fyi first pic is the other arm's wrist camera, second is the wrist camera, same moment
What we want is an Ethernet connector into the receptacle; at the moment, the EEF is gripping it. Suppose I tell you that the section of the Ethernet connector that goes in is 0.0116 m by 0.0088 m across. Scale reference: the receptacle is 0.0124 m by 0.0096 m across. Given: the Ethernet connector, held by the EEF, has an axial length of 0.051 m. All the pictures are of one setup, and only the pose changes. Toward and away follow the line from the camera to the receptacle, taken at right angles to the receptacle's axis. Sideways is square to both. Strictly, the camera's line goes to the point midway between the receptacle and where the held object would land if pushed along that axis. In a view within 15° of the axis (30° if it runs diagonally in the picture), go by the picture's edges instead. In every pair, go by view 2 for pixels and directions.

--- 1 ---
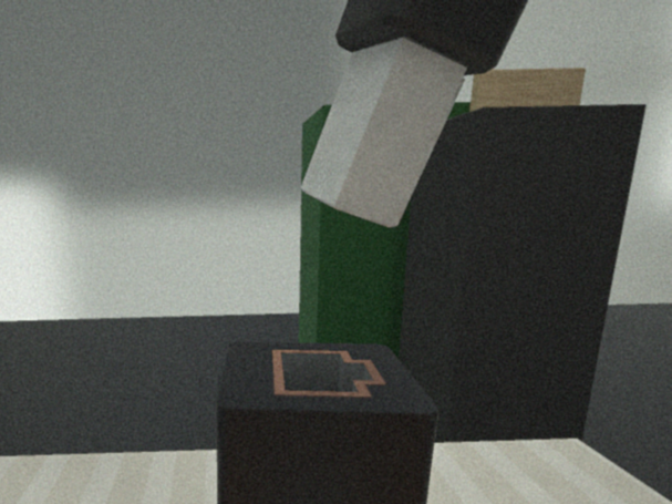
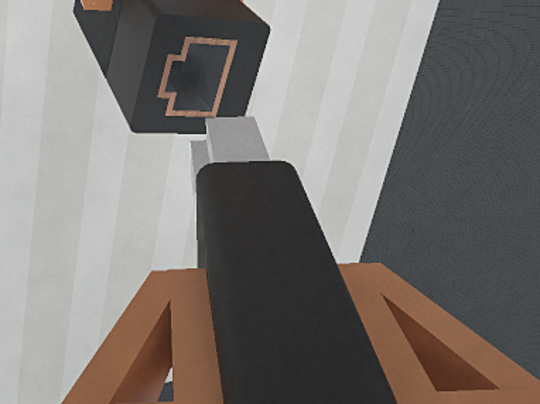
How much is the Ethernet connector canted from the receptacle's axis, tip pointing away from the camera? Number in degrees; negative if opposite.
17.2
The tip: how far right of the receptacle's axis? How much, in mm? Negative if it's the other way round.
-3.4
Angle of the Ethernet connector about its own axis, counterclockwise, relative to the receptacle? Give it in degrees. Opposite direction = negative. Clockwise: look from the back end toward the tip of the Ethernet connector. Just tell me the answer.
13.6
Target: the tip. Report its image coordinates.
(229, 155)

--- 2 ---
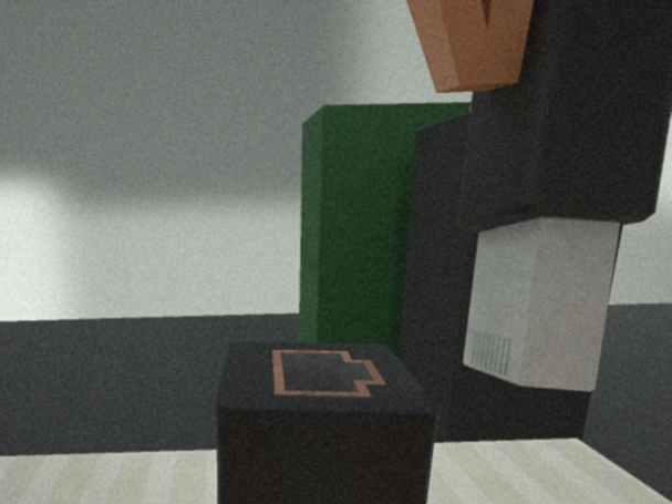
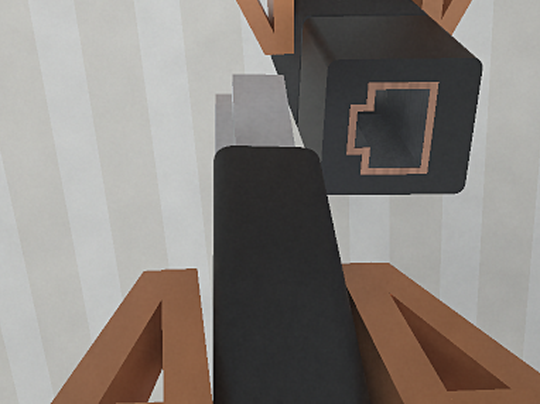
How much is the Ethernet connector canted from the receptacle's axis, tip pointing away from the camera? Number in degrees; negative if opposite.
-7.8
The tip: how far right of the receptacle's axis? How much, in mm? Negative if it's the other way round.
-16.2
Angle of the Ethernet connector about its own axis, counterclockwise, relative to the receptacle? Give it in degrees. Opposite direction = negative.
0.4
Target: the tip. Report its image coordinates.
(256, 108)
